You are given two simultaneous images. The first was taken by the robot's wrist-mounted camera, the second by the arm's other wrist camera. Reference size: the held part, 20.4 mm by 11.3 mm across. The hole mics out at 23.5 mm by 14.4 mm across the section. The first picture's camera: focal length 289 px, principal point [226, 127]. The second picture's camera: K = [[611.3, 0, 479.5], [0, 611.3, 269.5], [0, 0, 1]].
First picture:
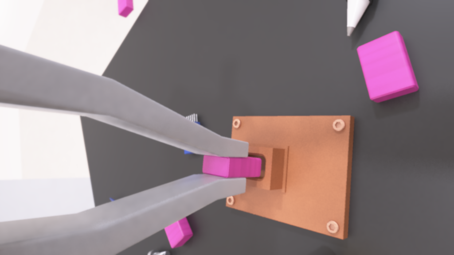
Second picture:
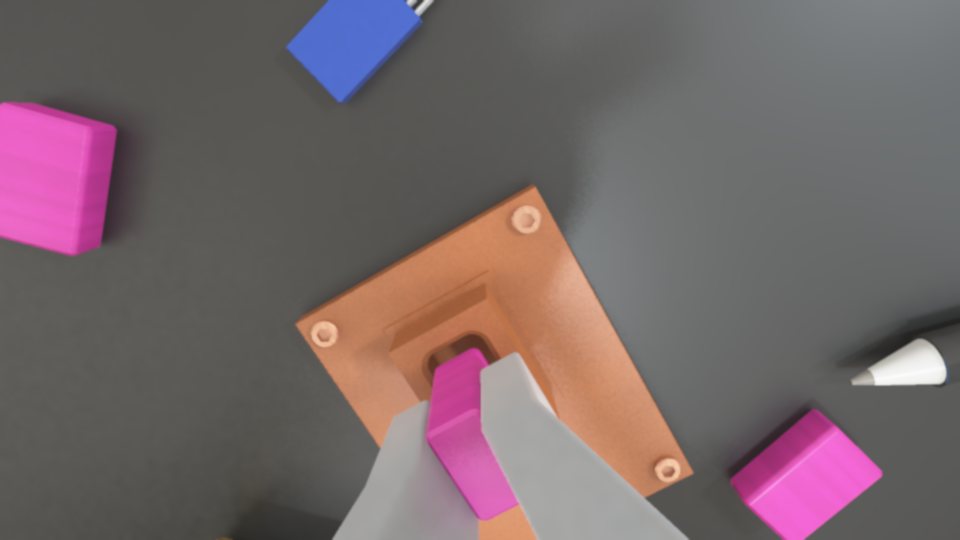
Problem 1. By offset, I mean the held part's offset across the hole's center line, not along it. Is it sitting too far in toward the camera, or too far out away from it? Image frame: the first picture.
Too far in toward the camera
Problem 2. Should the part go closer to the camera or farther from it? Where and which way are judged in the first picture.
Farther
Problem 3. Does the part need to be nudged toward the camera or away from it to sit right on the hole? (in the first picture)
Away from it
